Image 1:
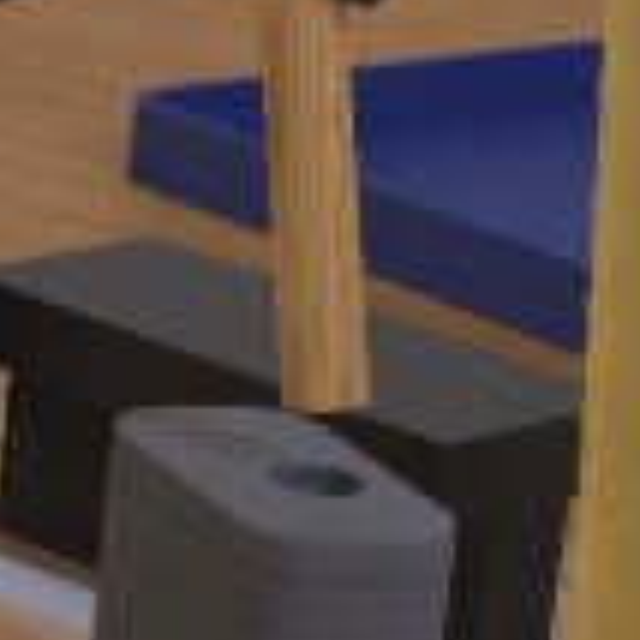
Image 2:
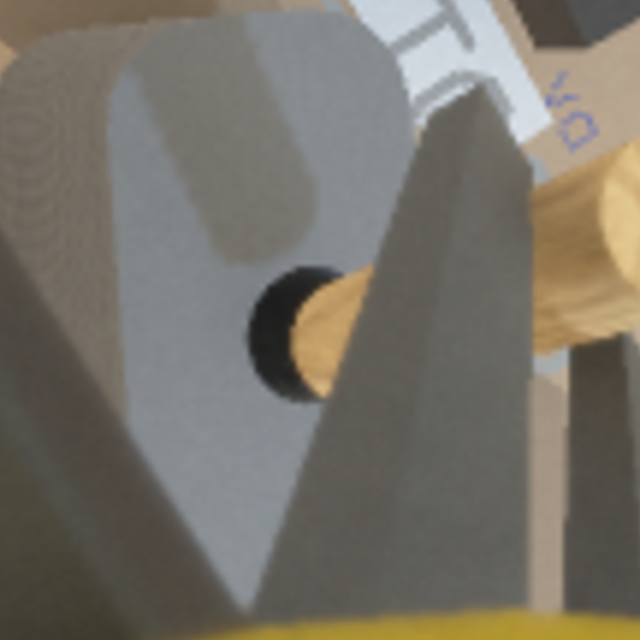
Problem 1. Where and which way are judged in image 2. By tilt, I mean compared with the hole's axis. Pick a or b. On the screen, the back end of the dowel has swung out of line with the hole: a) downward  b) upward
b

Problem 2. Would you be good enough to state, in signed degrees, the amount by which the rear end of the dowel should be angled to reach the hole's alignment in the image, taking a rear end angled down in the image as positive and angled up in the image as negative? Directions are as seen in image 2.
+8.1°

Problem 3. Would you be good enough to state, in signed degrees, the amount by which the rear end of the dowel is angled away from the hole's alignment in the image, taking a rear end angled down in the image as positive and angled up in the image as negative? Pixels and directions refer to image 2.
-8.1°

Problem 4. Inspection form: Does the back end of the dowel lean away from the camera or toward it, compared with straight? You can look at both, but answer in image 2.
The back end leans 8.9° toward the camera.

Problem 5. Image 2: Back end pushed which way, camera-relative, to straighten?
Away from the camera.
